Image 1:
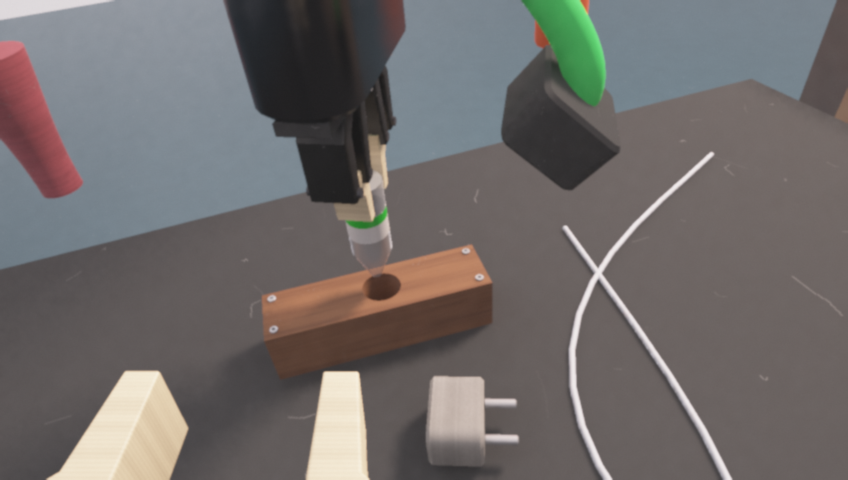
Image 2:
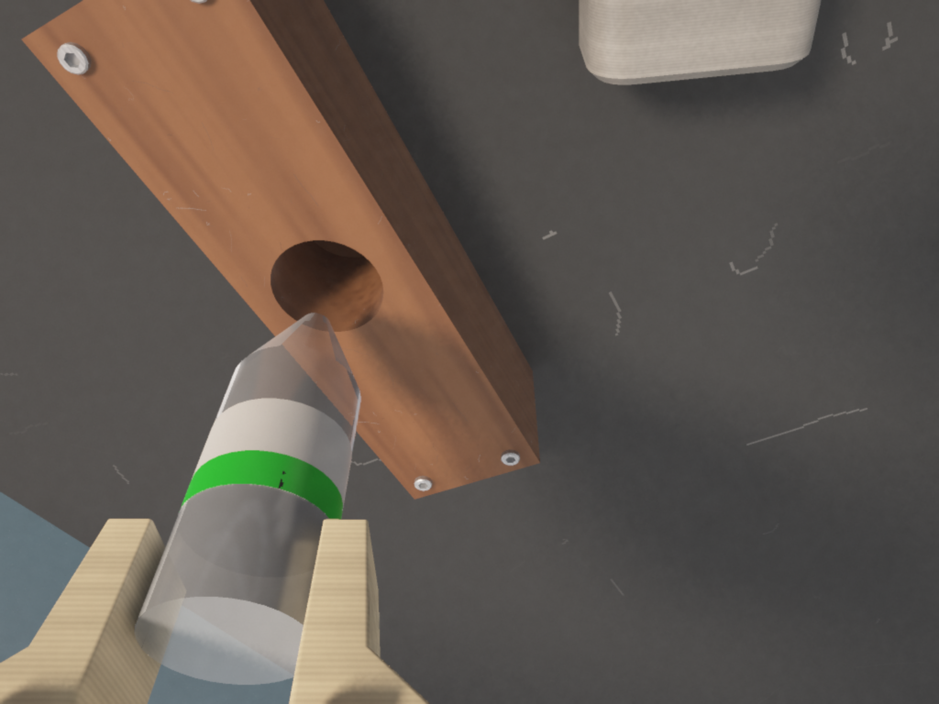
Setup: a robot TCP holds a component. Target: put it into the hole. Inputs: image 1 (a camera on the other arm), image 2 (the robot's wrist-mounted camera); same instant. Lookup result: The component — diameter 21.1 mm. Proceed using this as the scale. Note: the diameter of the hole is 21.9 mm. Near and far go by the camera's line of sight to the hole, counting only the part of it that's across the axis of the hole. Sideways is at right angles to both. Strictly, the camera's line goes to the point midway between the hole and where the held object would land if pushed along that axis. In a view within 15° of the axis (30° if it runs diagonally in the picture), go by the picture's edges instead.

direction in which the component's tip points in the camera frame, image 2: [0.00, -0.64, 0.76]
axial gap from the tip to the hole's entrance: 9.0 mm
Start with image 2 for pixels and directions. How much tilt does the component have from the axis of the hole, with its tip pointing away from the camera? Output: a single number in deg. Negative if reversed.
1
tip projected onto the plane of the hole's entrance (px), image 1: (378, 285)
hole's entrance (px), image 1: (381, 286)
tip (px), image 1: (376, 273)
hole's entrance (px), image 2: (327, 288)
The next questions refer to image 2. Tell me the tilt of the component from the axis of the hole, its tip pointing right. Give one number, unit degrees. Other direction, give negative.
0
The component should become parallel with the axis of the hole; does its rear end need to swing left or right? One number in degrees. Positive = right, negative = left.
0
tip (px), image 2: (316, 324)
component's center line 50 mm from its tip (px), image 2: (251, 558)
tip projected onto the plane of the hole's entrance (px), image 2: (324, 295)
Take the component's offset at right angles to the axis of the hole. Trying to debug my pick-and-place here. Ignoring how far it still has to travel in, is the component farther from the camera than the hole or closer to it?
Farther
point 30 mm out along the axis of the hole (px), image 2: (295, 397)
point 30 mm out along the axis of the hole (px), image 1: (373, 245)
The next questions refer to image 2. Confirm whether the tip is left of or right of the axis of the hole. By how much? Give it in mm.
left, 0.1 mm
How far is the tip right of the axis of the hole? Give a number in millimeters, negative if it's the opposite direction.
-0.1
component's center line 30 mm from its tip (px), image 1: (369, 231)
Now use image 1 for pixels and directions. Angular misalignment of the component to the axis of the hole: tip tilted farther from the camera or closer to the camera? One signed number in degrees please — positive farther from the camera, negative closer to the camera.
1
